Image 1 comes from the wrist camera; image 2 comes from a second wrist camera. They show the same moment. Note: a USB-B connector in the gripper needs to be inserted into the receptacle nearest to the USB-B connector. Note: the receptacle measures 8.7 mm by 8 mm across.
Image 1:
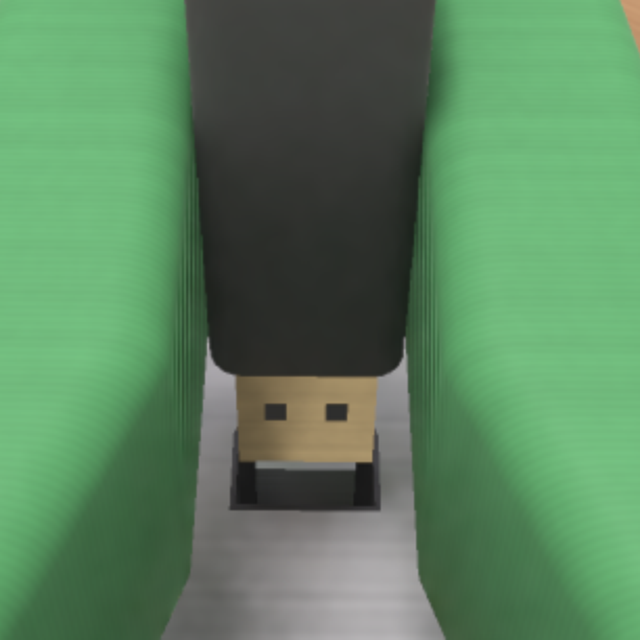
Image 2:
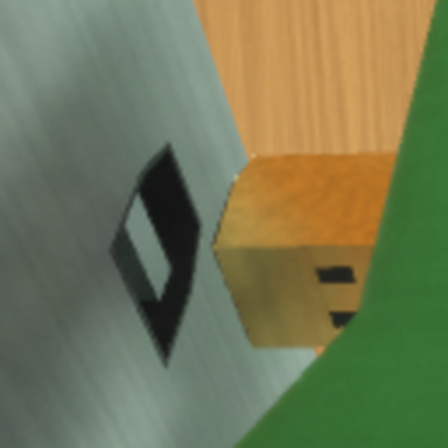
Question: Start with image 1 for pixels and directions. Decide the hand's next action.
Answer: It's lined up and straight, so guide it straight in.
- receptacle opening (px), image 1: (305, 447)
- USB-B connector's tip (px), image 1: (306, 410)
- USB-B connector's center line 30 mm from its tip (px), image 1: (309, 67)
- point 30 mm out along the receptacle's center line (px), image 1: (309, 131)
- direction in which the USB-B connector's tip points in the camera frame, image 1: [0.00, 0.74, 0.67]
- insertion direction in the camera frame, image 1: [0.00, 0.74, 0.68]
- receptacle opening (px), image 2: (163, 245)
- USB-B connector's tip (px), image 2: (246, 244)
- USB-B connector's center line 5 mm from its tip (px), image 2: (341, 242)
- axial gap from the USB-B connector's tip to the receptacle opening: 4.4 mm
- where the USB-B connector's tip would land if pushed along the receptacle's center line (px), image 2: (163, 245)
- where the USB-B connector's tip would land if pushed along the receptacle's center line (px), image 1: (305, 447)
